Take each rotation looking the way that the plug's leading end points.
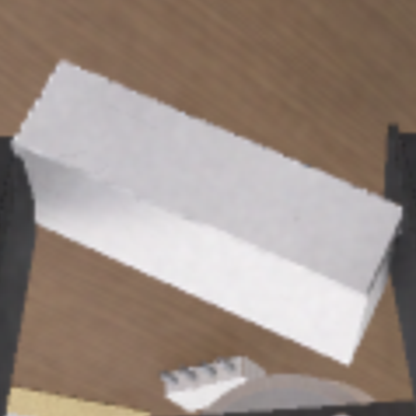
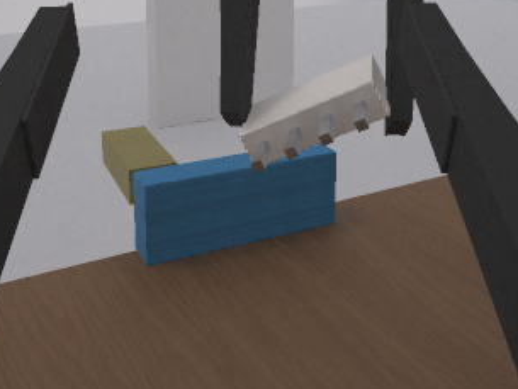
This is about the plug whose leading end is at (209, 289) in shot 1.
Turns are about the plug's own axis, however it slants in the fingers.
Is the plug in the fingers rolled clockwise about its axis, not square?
Yes
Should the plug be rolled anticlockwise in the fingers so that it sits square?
Yes
